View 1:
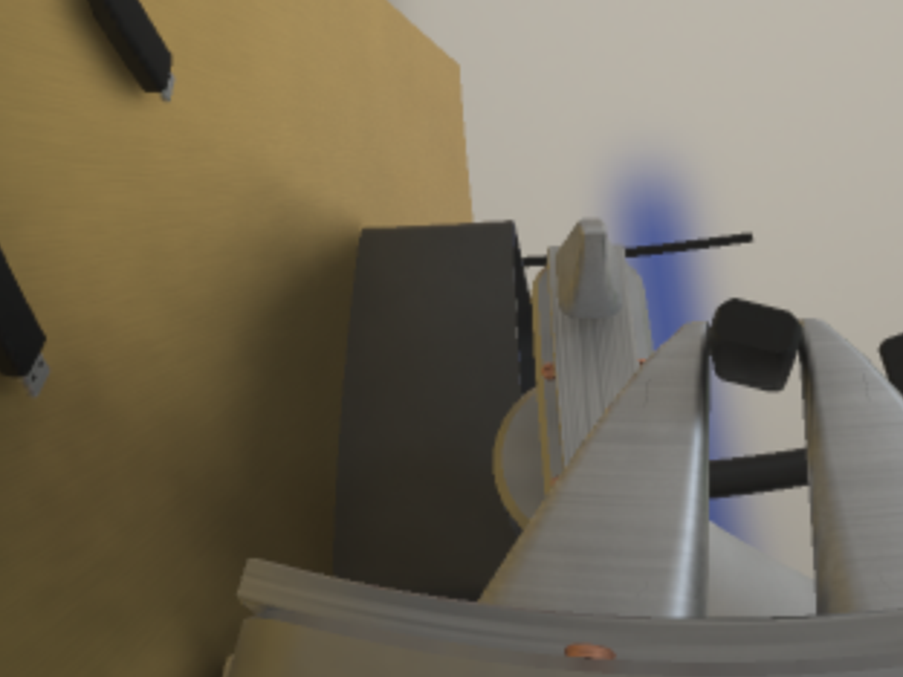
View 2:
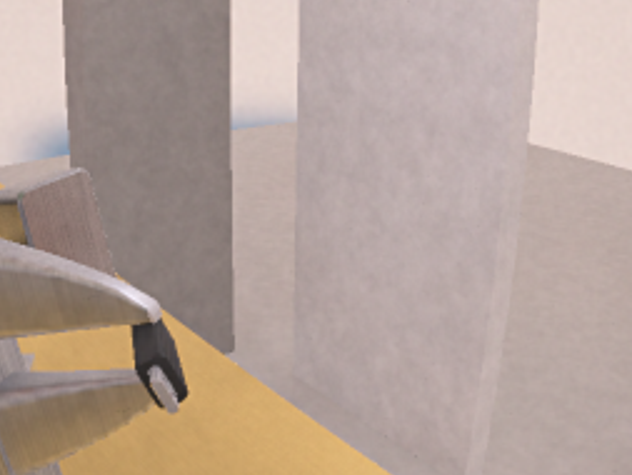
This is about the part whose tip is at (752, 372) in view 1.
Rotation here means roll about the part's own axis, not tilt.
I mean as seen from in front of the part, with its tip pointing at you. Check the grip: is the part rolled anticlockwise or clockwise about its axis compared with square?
Anticlockwise

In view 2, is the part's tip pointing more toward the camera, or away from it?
Toward

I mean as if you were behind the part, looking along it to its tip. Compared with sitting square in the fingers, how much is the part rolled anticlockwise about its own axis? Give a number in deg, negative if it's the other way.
-16
